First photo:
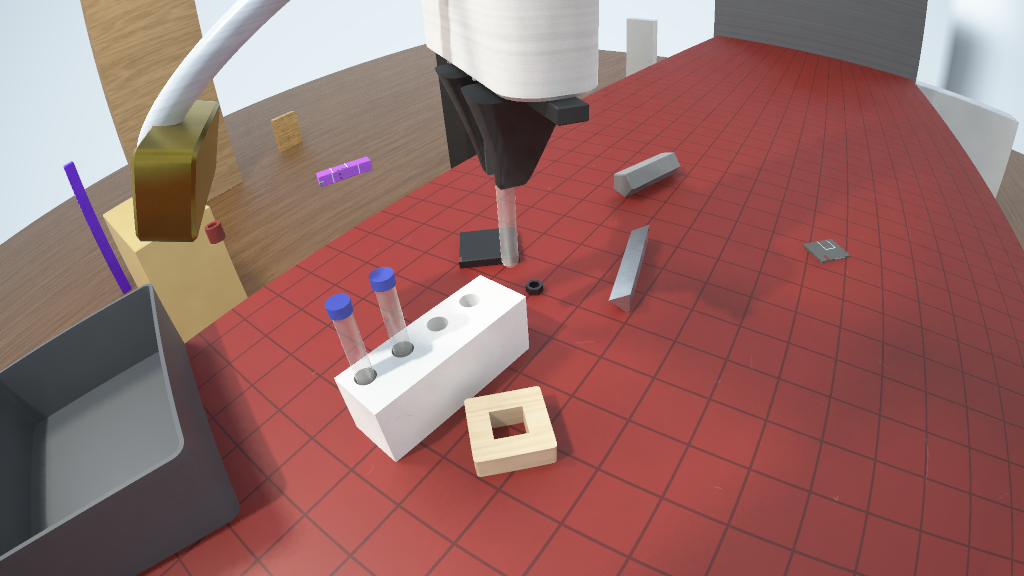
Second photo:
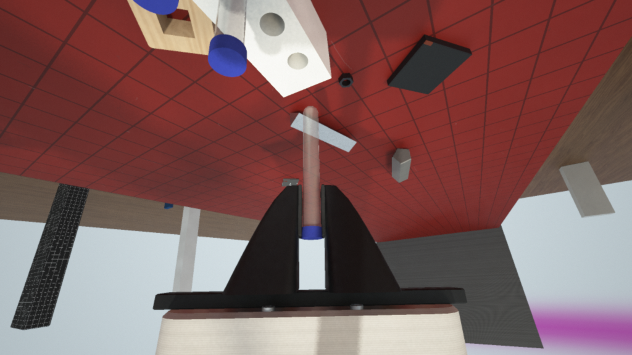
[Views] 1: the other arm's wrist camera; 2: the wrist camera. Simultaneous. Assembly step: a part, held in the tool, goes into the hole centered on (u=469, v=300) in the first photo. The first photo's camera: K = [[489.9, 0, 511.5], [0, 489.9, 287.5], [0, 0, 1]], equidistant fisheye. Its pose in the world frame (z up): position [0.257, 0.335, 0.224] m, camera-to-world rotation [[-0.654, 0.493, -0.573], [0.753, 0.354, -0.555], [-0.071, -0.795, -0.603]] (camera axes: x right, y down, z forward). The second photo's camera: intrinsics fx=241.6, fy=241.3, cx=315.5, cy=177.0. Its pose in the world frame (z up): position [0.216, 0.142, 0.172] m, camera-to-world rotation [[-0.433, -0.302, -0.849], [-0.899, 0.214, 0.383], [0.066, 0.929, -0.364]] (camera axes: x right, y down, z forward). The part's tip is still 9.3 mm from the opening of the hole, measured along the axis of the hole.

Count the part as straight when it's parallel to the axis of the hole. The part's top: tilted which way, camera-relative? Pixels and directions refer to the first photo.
Toward the camera.
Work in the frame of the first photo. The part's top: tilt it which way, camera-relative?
Away from the camera.
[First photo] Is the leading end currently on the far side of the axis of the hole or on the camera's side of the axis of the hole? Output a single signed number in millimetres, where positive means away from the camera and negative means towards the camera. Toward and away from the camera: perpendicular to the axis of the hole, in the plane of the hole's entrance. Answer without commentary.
13
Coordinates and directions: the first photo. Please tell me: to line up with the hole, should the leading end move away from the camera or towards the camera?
Towards
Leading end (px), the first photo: (510, 265)
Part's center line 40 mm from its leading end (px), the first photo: (505, 197)
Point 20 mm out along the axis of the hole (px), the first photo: (464, 267)
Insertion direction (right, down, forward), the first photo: [0.07, 0.79, 0.60]
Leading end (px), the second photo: (310, 107)
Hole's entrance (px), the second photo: (297, 61)
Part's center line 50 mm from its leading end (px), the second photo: (311, 186)
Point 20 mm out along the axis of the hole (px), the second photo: (299, 92)
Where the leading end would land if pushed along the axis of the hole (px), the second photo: (309, 95)
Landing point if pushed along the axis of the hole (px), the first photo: (511, 280)
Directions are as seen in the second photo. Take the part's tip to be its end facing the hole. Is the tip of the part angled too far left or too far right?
Too far right
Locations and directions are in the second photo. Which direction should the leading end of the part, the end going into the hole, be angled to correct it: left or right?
left
